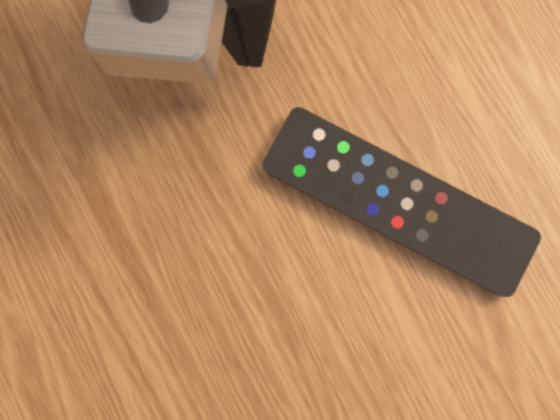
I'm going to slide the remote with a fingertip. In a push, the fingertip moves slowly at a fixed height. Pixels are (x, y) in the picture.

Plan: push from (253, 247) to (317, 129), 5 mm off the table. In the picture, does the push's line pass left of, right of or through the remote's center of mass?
Left of it

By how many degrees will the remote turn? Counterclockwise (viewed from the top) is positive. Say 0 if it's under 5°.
-27
